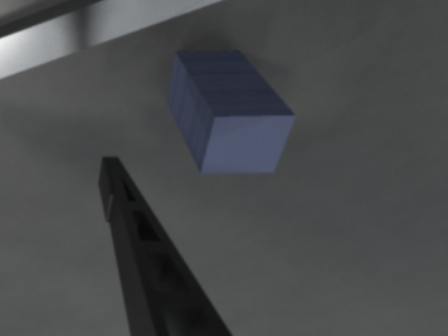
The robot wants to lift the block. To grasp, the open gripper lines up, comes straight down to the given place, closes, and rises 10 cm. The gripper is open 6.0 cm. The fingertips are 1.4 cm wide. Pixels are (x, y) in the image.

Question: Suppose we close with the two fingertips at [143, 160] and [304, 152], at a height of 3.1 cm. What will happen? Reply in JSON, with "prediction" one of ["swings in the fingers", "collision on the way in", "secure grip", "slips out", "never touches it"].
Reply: {"prediction": "secure grip"}
